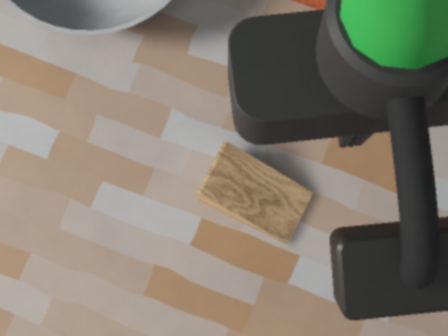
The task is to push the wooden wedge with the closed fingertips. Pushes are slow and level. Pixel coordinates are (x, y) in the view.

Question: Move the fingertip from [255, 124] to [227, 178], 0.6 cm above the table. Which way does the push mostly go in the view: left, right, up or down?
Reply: down

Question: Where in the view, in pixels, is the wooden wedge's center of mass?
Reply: [244, 188]

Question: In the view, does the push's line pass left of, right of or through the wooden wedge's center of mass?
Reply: Left of it

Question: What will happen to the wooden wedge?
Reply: It slides, and turns counterclockwise by about 30° (seen from above).
